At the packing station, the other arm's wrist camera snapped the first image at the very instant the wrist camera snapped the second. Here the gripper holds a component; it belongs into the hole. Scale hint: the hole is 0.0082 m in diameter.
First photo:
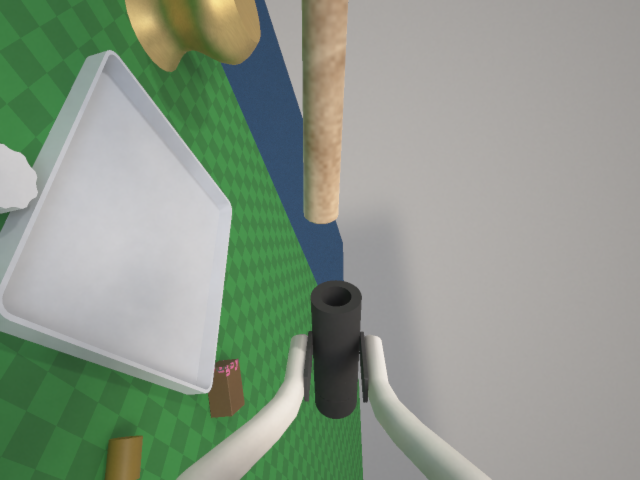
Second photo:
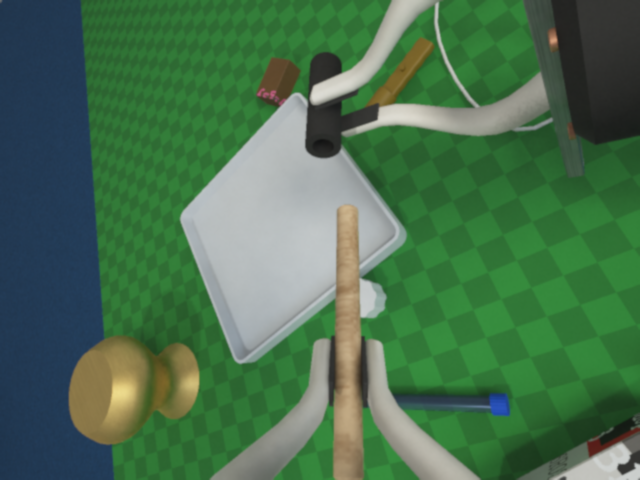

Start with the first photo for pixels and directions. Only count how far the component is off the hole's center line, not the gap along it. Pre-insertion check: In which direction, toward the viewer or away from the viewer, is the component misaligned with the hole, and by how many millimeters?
Toward the viewer, 9 mm
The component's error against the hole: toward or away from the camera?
Toward
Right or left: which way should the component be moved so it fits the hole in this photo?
right
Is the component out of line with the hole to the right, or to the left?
left
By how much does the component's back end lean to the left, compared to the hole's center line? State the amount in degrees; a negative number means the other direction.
-2.0
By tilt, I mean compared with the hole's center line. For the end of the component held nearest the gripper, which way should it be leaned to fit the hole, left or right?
left
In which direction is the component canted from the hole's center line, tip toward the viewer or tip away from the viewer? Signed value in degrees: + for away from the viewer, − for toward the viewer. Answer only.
+1.4
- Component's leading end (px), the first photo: (320, 216)
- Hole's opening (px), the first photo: (336, 296)
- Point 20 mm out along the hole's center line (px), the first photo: (336, 232)
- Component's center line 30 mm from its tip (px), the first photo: (323, 61)
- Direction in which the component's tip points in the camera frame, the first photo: [-0.01, 0.83, 0.55]
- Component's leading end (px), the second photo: (347, 209)
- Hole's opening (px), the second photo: (323, 146)
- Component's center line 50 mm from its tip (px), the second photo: (348, 362)
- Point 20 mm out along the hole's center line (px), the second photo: (321, 190)
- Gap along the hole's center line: 29 mm
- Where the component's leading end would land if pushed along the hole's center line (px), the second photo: (347, 142)
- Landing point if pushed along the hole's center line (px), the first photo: (323, 318)
